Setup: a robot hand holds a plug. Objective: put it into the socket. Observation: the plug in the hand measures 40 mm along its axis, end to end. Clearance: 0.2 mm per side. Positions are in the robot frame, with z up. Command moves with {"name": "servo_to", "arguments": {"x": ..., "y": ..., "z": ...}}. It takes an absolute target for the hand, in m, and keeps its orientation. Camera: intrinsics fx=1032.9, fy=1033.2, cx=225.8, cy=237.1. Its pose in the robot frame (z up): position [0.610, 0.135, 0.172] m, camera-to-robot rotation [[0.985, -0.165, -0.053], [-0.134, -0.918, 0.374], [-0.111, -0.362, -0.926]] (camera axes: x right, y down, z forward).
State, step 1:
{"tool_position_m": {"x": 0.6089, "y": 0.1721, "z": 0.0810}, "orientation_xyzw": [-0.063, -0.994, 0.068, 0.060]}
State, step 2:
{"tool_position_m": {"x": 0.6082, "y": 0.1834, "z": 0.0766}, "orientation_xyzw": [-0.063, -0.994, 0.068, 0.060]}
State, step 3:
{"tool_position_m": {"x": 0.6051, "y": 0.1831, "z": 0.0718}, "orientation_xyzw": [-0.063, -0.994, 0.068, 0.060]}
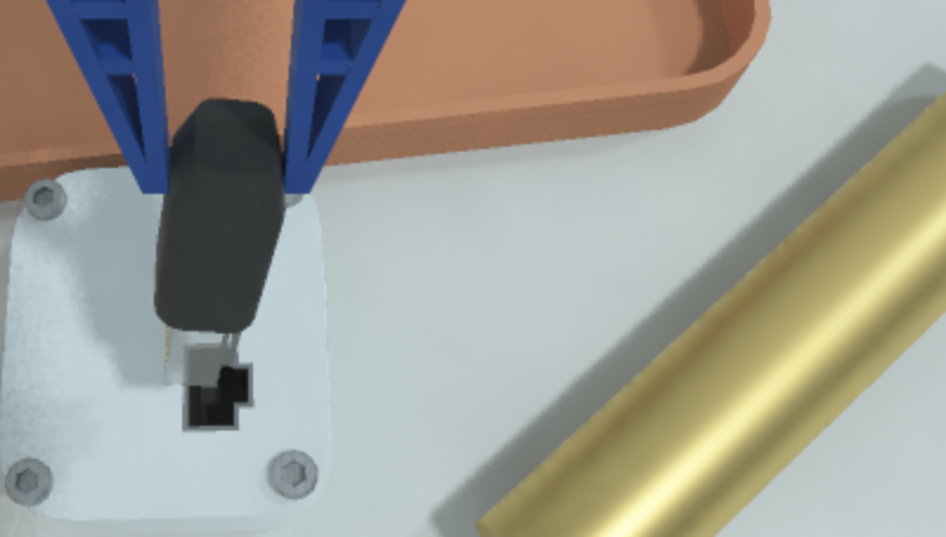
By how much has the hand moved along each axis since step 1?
{"x": -0.0038, "y": 0.0110, "z": -0.0092}
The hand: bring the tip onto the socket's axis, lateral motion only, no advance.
{"name": "servo_to", "arguments": {"x": 0.6051, "y": 0.1830, "z": 0.0718}}
